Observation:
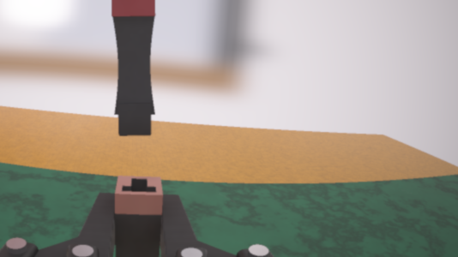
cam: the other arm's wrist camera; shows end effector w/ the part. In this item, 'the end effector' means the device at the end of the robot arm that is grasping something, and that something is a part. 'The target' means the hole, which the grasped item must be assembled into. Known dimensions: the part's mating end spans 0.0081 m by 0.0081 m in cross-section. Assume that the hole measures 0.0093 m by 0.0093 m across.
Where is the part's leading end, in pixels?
[135, 131]

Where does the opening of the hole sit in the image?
[139, 184]

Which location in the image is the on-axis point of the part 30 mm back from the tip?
[133, 15]

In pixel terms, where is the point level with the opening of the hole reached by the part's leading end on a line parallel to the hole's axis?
[133, 191]

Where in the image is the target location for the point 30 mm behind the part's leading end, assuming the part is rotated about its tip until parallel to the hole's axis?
[138, 15]

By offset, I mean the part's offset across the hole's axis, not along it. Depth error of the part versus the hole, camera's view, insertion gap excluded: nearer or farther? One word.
nearer

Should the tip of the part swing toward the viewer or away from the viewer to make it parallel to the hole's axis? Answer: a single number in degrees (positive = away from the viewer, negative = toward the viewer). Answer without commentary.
-1
